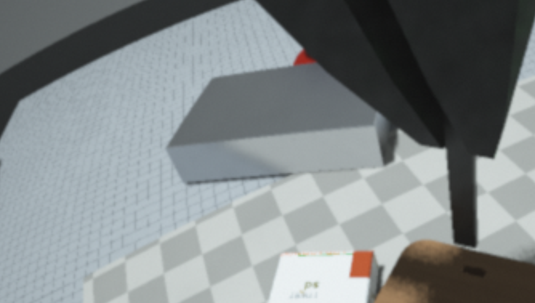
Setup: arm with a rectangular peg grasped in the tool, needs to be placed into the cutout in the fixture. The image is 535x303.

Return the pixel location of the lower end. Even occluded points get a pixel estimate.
(465, 243)
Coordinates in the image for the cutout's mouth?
(474, 270)
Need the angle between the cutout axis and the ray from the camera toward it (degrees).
36.9°
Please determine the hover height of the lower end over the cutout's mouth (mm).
10.9 mm
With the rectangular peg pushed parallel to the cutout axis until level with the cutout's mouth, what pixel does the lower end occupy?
(468, 265)
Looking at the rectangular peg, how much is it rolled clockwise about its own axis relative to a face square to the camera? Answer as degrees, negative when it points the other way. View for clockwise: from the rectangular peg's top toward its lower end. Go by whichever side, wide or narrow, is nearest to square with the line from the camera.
+21.0
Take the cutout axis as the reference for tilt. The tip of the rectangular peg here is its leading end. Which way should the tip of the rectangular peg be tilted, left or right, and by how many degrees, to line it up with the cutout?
Right, 1.5 degrees
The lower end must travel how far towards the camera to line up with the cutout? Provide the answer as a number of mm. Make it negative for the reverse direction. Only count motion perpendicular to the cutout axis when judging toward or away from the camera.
+2.4
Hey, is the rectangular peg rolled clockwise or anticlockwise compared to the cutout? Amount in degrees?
Anticlockwise, 1.0°
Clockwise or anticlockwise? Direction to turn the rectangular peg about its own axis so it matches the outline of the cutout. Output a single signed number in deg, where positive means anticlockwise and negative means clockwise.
-1.0
